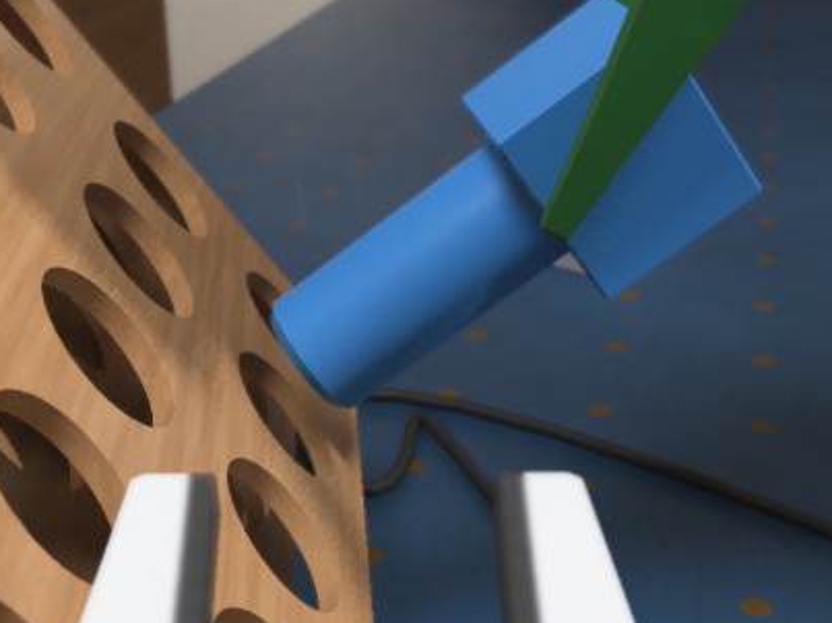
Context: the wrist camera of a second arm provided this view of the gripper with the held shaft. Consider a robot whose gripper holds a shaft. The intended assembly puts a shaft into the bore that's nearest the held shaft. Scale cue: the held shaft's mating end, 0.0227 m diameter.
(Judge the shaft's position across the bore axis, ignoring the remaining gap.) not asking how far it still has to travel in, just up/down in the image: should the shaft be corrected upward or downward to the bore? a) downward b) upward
a
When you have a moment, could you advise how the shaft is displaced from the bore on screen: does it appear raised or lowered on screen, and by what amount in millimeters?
Raised, 5.8 mm
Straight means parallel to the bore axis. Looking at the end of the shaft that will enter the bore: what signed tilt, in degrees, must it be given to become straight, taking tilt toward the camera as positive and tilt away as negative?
-4°
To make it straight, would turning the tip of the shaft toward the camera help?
No
